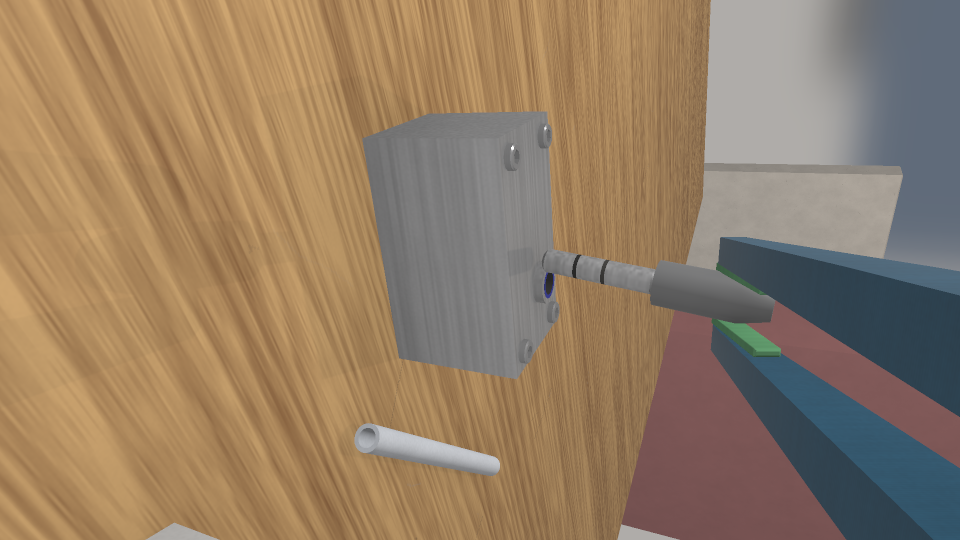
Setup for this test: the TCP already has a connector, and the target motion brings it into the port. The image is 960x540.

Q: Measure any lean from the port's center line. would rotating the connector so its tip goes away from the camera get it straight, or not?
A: no
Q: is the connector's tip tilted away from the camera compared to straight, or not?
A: yes
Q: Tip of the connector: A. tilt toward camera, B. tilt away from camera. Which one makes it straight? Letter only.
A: A
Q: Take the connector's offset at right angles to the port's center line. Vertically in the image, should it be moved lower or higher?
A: Lower
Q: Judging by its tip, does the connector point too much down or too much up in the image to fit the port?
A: up
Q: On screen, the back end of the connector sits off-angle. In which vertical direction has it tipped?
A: Down
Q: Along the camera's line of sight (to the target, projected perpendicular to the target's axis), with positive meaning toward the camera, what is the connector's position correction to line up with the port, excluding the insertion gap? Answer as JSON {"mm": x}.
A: {"mm": -6.8}
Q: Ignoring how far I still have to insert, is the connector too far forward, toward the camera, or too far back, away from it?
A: It's too far forward.
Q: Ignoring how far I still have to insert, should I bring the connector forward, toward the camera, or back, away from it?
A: I should bring it back.
